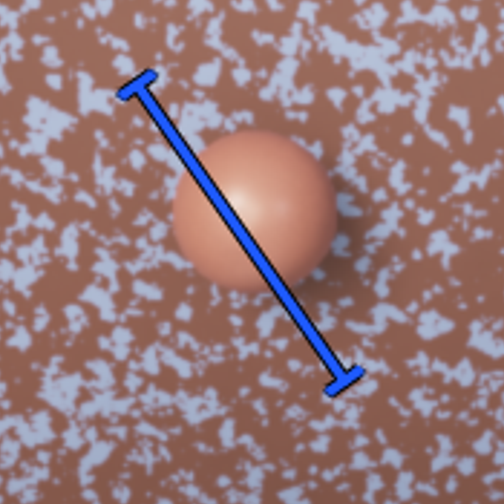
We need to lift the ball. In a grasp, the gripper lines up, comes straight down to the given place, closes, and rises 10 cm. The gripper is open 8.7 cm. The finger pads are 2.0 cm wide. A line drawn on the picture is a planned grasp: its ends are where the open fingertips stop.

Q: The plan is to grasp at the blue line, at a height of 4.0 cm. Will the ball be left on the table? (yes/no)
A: yes
